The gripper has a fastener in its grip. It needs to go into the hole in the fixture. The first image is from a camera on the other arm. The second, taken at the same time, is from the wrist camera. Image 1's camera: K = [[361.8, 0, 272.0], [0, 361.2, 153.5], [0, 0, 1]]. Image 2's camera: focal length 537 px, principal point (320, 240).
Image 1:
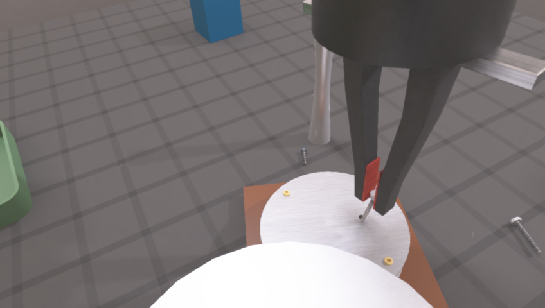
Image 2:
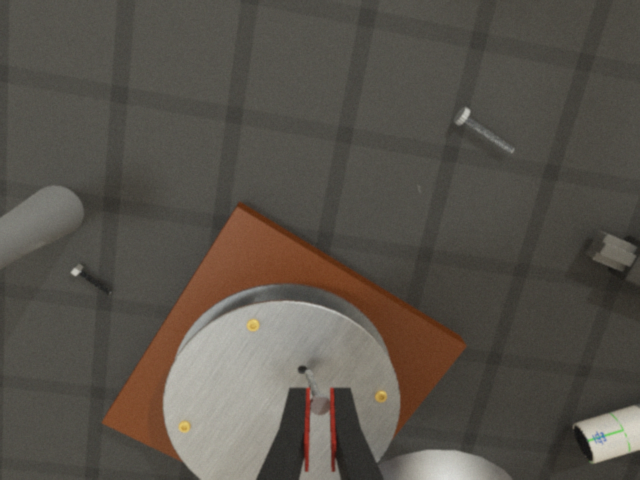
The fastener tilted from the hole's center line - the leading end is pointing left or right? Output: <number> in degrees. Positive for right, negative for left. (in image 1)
-9

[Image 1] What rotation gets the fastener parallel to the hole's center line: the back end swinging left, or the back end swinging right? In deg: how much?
left, 9°

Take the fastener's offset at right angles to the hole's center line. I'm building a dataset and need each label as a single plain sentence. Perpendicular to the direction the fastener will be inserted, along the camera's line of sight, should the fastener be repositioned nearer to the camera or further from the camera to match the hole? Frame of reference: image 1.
It should be repositioned further from the camera.

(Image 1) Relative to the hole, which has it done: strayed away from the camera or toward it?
toward
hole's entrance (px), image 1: (361, 217)
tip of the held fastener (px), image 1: (363, 219)
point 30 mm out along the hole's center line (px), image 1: (367, 186)
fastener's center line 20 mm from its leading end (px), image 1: (372, 201)
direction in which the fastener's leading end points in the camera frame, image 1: [-0.11, 0.69, 0.71]
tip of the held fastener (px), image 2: (308, 372)
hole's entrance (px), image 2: (302, 369)
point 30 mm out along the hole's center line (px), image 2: (304, 416)
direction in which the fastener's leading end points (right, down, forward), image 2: [-0.18, -0.19, 0.96]
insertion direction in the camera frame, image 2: [-0.05, -0.29, 0.95]
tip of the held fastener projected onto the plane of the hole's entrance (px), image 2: (308, 372)
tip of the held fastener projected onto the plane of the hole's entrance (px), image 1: (363, 220)

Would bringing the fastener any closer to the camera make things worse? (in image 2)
No

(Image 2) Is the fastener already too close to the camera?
No
